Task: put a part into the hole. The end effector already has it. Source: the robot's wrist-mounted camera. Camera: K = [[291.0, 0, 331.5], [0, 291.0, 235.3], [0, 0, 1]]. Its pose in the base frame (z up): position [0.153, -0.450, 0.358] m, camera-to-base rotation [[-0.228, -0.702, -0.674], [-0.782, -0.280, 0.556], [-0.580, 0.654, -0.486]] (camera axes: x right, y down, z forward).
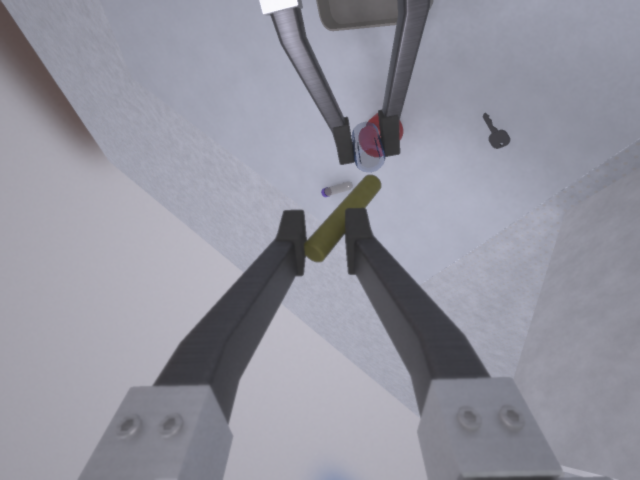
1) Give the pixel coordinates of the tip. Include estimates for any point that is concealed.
[372, 182]

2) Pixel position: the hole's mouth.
[370, 159]

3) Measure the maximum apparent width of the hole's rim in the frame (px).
21 px

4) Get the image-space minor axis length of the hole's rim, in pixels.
18 px

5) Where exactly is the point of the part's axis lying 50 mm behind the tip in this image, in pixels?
[326, 236]

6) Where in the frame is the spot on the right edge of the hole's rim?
[380, 157]

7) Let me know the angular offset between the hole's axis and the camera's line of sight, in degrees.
30.0°

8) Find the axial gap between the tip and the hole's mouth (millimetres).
20.4 mm

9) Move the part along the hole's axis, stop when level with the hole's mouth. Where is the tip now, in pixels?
[369, 164]

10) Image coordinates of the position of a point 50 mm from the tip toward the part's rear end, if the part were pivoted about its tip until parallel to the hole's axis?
[385, 246]

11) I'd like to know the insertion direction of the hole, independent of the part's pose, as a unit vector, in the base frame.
[0.00, 0.60, -0.80]

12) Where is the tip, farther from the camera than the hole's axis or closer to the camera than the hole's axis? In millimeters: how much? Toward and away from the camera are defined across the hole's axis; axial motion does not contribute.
Farther, 2.9 mm

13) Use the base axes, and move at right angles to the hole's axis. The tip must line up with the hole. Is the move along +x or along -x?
+x

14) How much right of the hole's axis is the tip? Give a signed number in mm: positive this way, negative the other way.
-1.0

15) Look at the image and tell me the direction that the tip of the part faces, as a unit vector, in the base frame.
[-0.10, 0.11, -0.99]

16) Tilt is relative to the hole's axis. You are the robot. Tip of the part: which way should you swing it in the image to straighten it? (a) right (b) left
b

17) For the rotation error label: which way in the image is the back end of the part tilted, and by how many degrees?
Left, 30.0°
